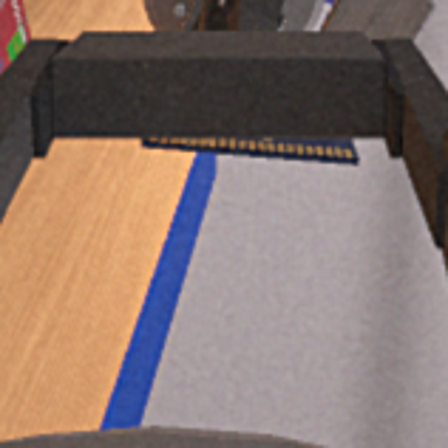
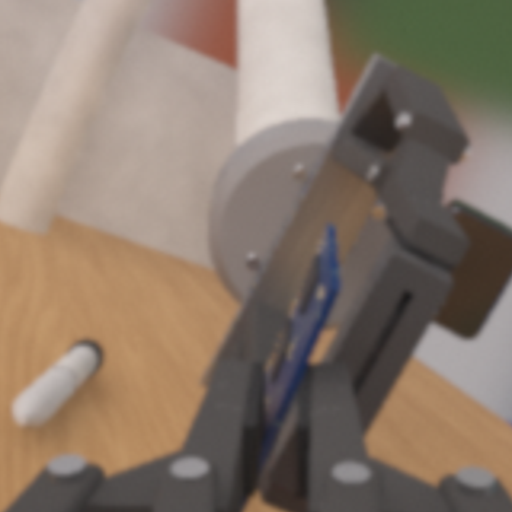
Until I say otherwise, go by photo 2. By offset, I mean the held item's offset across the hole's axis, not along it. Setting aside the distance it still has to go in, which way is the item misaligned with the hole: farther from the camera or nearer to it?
Nearer
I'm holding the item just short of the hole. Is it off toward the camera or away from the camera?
It's off toward the camera.
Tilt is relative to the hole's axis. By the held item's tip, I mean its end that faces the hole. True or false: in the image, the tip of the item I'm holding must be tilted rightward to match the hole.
True
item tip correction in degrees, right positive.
6
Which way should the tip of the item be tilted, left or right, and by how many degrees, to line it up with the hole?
Right, 6 degrees
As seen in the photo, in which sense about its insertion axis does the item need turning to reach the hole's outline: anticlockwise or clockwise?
clockwise
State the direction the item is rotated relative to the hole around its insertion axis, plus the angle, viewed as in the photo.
counterclockwise, 6°
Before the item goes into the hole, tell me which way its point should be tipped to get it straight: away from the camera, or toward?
Away
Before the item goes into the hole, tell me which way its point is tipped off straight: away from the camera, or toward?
Toward
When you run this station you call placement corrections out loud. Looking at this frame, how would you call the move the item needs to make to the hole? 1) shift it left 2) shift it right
2
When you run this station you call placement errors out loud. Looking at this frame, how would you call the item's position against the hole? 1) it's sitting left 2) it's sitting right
1
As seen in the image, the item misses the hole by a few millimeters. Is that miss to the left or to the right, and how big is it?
To the left, 16.4 mm
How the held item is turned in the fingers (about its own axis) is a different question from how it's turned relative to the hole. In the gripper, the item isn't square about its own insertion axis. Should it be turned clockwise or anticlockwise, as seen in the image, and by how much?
anticlockwise, 21°
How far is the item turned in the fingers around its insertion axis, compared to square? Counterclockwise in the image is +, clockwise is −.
-21°
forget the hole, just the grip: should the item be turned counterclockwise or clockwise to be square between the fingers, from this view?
counterclockwise
